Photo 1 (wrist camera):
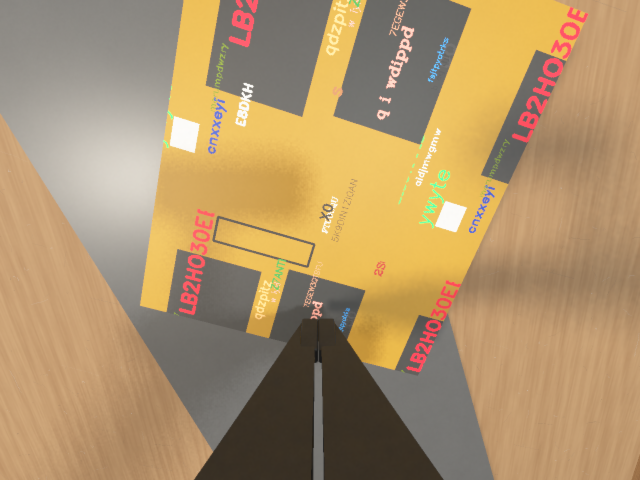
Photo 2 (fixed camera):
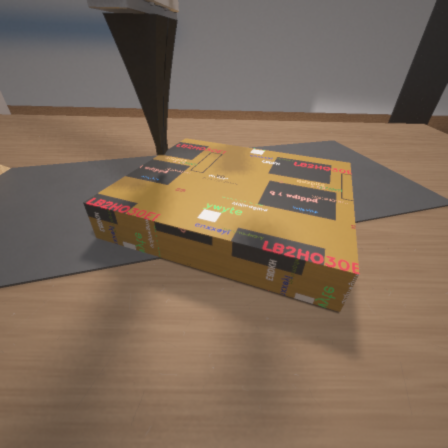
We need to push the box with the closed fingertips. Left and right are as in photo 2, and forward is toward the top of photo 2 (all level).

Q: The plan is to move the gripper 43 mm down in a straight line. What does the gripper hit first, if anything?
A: The box
